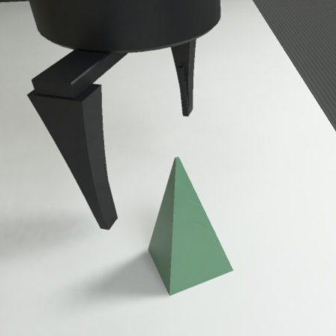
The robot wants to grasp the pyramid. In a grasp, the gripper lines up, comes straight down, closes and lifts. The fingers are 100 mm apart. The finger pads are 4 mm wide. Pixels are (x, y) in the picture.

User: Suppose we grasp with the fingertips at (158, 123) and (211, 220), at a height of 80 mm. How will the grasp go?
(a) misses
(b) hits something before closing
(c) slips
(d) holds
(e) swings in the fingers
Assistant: d
